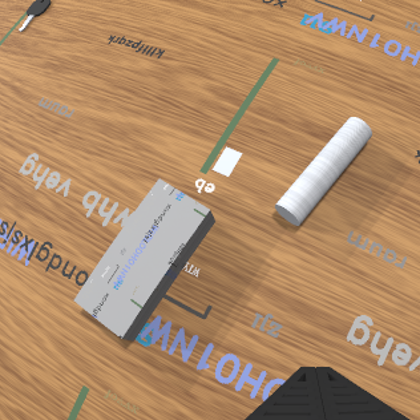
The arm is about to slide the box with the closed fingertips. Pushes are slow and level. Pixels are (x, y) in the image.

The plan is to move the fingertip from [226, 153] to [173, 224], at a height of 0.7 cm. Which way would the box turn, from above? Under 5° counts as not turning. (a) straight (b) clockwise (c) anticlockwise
a
